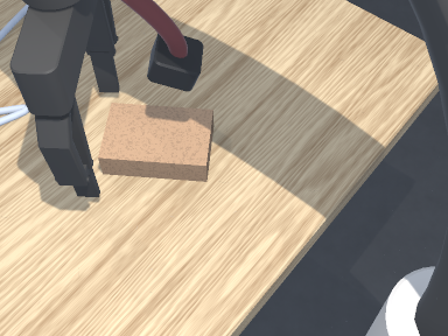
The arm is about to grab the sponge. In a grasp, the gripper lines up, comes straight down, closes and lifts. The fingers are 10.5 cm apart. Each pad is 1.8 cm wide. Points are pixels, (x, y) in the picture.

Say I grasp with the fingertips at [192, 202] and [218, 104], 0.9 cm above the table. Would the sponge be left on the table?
No.
